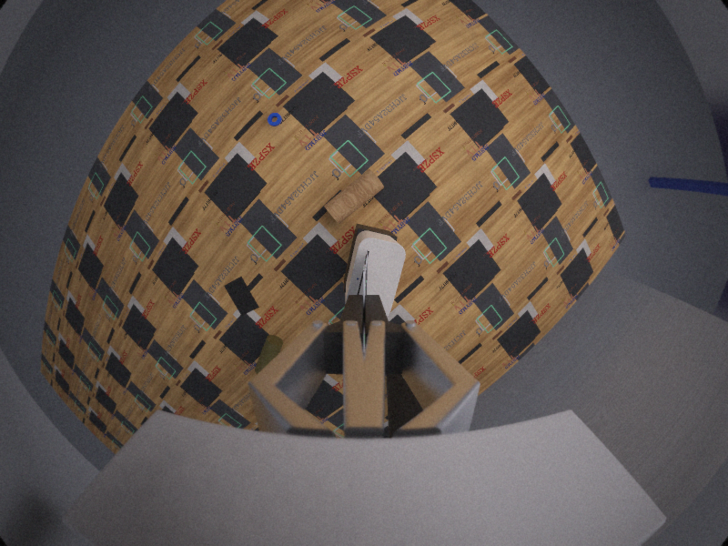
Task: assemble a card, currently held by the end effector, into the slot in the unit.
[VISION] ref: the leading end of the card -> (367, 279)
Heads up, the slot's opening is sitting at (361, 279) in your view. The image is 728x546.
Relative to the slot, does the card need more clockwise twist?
Yes.
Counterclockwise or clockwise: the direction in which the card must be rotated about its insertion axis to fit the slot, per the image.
clockwise
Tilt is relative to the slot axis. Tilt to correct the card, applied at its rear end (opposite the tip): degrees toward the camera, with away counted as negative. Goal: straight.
-3°
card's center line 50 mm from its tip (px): (365, 296)
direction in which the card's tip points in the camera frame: [0.04, -0.23, 0.97]
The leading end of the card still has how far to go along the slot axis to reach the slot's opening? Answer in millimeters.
Unclear from this far: probably 0 to 25 mm. A closer look would help.
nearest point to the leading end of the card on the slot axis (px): (361, 280)
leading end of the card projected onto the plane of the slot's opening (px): (366, 278)
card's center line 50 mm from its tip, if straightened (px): (371, 298)
